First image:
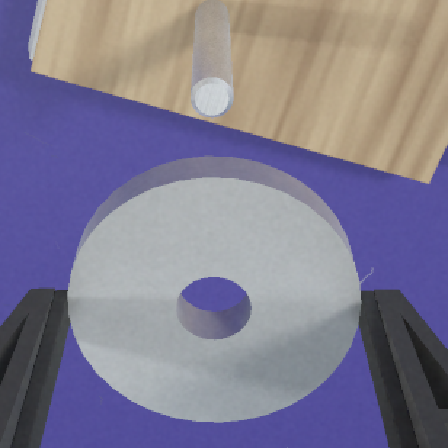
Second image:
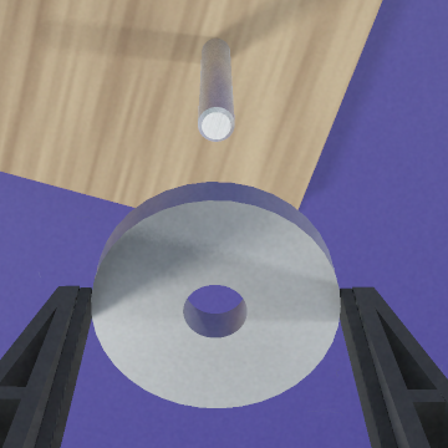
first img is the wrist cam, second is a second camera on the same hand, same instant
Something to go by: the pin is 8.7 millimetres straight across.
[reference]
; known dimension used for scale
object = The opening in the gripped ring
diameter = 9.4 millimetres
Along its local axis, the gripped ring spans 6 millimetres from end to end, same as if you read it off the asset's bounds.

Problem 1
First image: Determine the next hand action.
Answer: It's lined up and straight, so guide it straight on.

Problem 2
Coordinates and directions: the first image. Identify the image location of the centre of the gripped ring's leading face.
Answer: [213, 281]

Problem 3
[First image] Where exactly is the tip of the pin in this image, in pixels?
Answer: [211, 99]

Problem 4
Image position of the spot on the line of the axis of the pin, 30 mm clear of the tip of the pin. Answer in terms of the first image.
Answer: [211, 161]

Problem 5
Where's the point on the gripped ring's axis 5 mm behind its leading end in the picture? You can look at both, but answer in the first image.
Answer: [213, 302]

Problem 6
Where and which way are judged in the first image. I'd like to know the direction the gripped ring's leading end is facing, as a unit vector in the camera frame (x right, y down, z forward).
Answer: [0.03, -0.45, 0.89]

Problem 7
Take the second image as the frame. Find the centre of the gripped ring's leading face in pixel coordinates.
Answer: [215, 288]

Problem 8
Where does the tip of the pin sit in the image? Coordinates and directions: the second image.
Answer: [216, 126]

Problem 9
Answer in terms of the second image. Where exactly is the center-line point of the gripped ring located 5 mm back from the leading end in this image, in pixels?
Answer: [215, 306]

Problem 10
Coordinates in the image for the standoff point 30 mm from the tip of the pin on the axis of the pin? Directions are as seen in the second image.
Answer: [216, 180]

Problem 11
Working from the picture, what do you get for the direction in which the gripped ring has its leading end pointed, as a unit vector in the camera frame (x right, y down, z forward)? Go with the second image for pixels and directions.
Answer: [0.03, -0.45, 0.89]

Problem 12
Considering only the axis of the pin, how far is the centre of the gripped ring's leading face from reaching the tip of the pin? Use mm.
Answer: 68.4 mm

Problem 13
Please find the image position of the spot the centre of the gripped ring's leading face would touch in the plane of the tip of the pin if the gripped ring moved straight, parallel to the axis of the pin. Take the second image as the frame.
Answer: [214, 126]

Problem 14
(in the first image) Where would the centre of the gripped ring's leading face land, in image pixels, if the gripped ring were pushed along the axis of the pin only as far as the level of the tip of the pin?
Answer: [213, 98]
